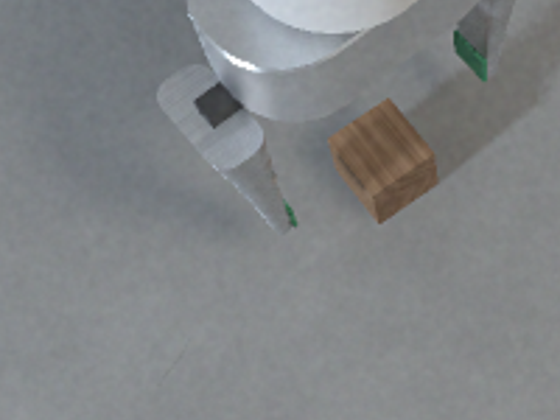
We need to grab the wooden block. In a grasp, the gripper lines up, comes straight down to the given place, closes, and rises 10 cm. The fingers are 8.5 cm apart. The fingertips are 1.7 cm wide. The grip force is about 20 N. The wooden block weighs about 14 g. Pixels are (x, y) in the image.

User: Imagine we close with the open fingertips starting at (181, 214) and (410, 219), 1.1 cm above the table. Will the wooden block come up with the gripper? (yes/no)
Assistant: no
